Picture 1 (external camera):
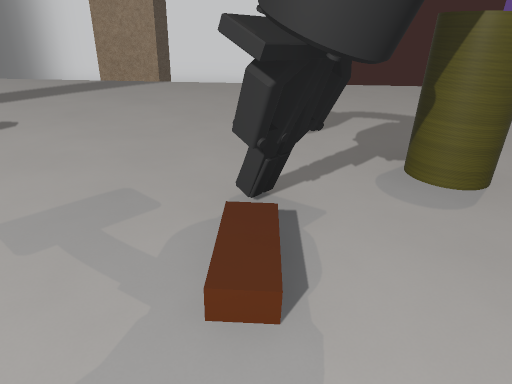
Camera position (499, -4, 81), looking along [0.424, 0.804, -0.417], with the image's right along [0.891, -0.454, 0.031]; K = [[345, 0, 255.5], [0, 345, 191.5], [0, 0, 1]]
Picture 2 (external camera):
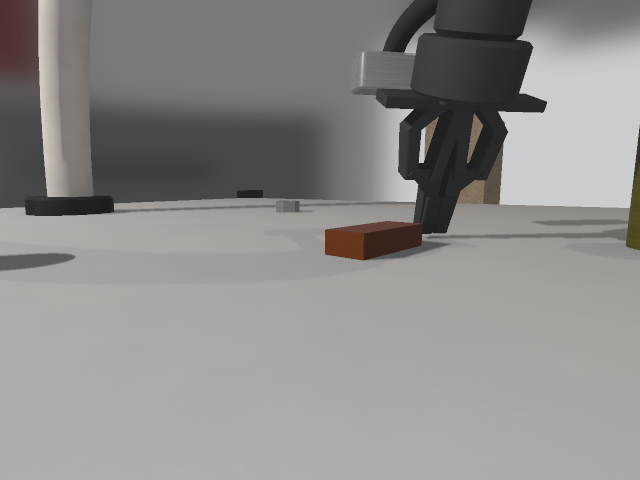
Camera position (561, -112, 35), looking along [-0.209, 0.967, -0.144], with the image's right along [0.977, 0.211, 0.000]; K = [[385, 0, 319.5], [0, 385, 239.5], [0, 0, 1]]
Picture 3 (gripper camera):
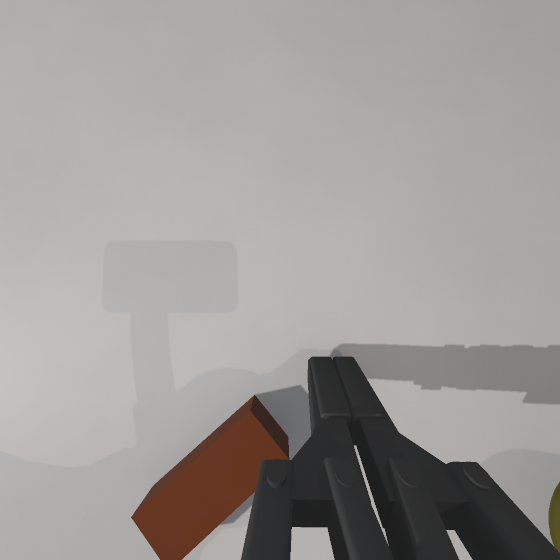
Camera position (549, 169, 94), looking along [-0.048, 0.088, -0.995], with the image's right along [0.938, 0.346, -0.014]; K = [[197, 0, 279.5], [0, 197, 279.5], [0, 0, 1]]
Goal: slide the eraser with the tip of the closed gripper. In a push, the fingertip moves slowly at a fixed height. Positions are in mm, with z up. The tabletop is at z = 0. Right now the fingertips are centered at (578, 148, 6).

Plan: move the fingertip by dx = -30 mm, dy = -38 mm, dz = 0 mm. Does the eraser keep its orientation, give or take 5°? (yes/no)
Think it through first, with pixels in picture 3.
The push goes from (330, 368) to (233, 431).
In picture 3, it goes mostly left.
The center of mass is at (216, 473).
The push's line passes above the center of mass.
Pushing left, above the center of mass, turns it counterclockwise.
Answer: no
